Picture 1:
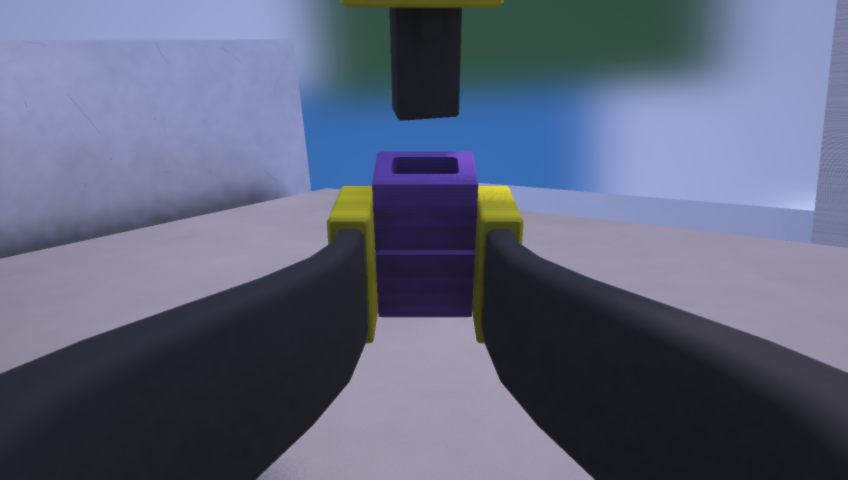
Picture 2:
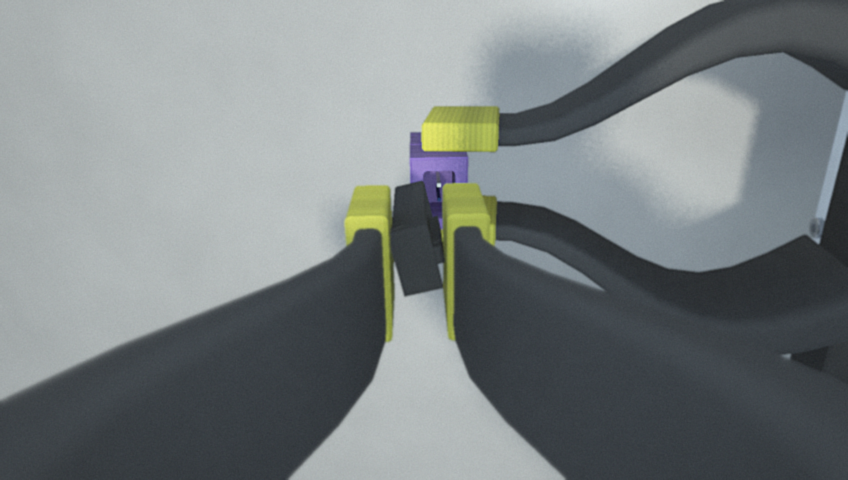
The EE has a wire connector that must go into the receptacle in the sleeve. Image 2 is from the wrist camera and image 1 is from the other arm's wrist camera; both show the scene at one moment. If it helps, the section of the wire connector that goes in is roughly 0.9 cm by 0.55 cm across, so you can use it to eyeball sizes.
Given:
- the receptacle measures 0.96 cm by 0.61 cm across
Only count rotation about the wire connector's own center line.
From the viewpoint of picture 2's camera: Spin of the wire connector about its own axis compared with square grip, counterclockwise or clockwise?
counterclockwise

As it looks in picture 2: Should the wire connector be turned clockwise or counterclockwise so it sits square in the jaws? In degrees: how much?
12 degrees clockwise
